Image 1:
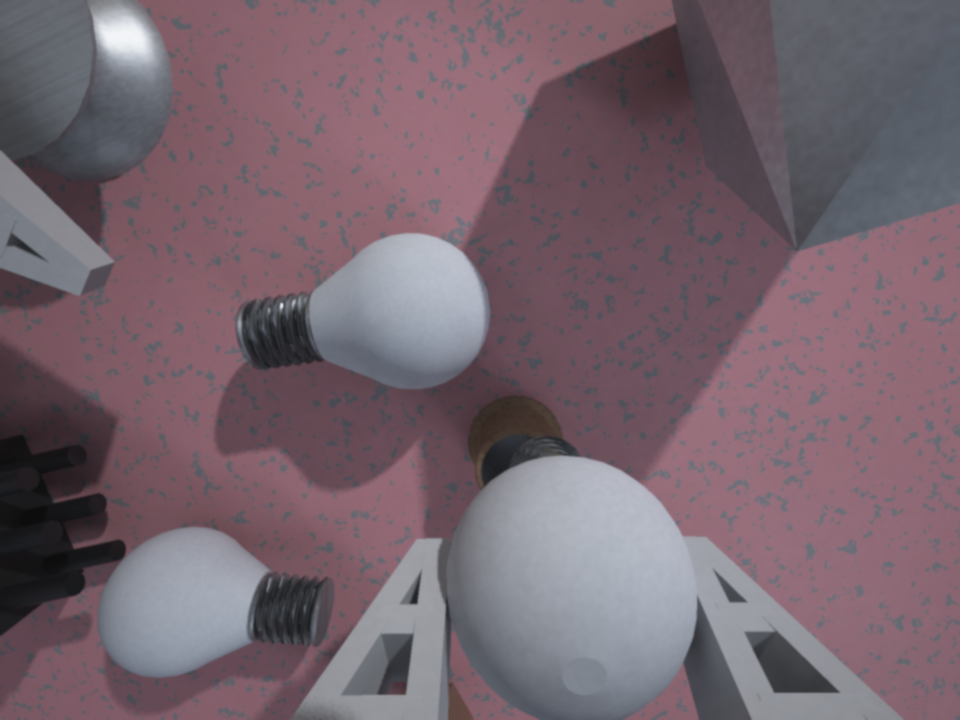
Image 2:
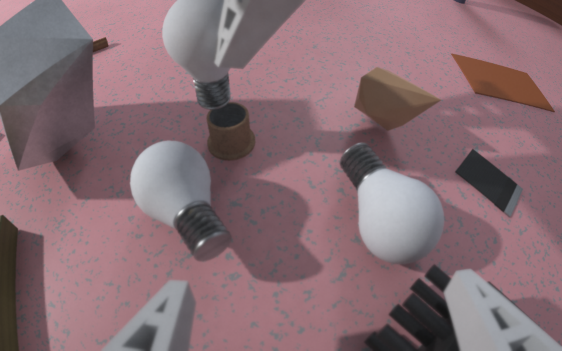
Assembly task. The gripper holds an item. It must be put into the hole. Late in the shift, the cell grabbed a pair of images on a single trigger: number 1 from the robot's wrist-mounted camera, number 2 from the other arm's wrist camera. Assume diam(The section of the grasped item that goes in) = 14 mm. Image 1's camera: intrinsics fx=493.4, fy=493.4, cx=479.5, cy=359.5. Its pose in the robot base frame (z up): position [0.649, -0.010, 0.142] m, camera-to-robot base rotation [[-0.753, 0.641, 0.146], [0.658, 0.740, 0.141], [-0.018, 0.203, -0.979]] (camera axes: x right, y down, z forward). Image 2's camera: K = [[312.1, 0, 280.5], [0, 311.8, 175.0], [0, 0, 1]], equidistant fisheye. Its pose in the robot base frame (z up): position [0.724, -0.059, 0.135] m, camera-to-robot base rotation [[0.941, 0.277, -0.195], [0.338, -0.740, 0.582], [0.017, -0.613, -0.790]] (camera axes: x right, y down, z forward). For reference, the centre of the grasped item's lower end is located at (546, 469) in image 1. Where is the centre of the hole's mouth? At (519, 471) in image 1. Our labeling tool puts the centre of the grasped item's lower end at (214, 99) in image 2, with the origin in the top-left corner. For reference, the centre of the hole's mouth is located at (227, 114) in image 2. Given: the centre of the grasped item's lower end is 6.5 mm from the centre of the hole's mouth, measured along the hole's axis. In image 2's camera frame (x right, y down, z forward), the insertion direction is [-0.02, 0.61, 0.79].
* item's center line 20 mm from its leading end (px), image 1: (557, 527)
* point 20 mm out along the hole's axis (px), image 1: (527, 524)
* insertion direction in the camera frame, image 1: [0.02, -0.20, 0.98]
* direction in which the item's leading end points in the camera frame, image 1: [0.05, -0.20, 0.98]
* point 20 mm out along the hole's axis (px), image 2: (222, 74)
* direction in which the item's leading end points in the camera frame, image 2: [-0.03, 0.59, 0.81]
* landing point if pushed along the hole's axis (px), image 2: (216, 111)
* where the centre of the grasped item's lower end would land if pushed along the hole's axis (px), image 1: (542, 455)
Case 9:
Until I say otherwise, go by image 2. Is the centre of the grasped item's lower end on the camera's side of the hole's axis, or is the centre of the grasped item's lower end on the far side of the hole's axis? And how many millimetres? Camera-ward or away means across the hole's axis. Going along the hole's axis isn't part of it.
3.3 mm to the far side
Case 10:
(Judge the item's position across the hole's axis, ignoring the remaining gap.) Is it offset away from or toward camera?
Away
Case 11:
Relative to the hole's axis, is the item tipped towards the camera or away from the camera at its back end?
towards
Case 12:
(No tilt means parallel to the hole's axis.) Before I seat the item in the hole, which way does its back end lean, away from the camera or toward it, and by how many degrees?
Toward the camera, by 2 degrees.
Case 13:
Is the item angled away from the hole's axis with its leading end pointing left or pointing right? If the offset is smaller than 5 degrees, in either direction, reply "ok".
ok
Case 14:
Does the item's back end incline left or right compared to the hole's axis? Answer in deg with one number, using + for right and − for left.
1
